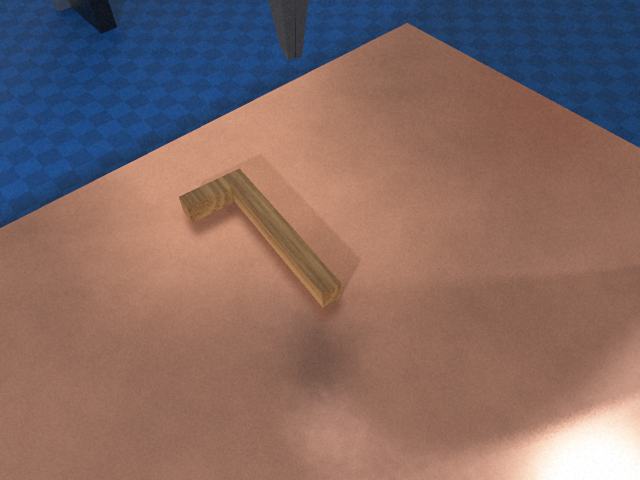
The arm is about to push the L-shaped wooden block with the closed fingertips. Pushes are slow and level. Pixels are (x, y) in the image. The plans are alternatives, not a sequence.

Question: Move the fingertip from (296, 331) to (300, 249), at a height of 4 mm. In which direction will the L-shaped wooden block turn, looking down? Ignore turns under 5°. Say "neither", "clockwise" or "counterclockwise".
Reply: counterclockwise

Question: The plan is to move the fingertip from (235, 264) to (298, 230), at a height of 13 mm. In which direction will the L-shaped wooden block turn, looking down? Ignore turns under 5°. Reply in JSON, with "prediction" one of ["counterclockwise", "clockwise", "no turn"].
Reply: {"prediction": "counterclockwise"}

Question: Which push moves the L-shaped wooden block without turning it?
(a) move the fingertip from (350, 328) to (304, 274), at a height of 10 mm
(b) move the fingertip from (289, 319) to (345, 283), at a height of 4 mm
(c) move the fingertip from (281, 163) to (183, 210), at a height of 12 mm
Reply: (a)

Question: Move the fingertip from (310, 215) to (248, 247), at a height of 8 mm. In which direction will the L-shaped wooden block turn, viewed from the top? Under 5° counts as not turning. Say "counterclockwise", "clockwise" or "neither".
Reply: clockwise

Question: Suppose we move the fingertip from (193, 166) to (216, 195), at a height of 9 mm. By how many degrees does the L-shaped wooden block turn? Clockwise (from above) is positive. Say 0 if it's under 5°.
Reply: 0

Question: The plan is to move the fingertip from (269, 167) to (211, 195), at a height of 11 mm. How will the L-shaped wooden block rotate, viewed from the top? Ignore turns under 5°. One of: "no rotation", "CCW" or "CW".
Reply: CCW
